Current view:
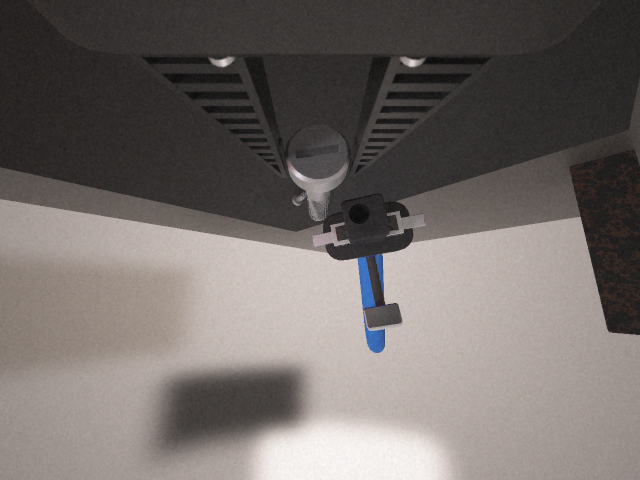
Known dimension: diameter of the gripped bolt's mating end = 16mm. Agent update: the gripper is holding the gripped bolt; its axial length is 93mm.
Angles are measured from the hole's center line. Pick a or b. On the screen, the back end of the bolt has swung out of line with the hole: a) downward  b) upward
b
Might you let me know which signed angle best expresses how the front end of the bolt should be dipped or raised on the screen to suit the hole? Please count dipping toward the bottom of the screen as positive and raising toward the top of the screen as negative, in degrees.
-6°
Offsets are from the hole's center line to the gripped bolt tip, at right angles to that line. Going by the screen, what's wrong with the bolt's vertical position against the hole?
It's high
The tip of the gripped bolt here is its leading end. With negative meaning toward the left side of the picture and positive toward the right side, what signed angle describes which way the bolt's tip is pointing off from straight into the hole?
-12°
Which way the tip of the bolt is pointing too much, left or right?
It points too much to the left.
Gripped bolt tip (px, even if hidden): (318, 212)
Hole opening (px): (359, 213)
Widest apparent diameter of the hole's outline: 21 px
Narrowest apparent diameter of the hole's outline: 20 px
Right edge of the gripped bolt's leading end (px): (326, 212)
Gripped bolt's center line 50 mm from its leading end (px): (318, 188)
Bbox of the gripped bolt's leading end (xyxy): [309, 204, 326, 220]
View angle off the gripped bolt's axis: 17°
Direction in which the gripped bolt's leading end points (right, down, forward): [-0.01, 0.18, 0.98]
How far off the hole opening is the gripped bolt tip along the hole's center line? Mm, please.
Can't tell exactly when looking along the axis: about 0 to 13 mm. A side view would help.
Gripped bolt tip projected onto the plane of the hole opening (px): (318, 212)
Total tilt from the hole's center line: 13°
